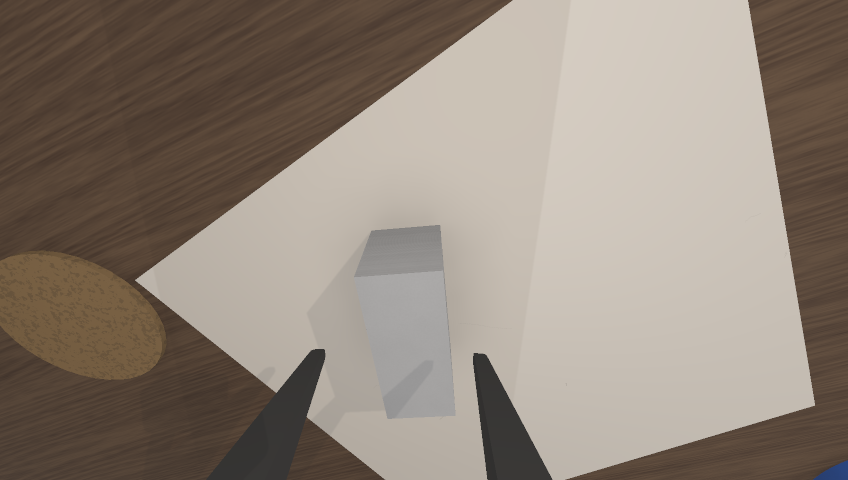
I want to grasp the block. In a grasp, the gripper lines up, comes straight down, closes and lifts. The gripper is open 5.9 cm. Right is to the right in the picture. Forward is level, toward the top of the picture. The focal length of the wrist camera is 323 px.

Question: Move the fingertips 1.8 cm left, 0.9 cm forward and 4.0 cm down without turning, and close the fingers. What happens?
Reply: A finger hits the block on the way in.

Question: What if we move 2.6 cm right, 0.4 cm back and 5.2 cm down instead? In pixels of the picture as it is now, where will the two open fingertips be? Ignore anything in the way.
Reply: (401, 286) and (509, 289)

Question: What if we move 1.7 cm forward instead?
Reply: (318, 319) and (476, 323)

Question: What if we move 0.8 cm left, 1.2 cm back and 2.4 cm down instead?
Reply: (326, 332) and (449, 335)

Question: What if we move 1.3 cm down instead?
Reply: (334, 328) and (469, 332)
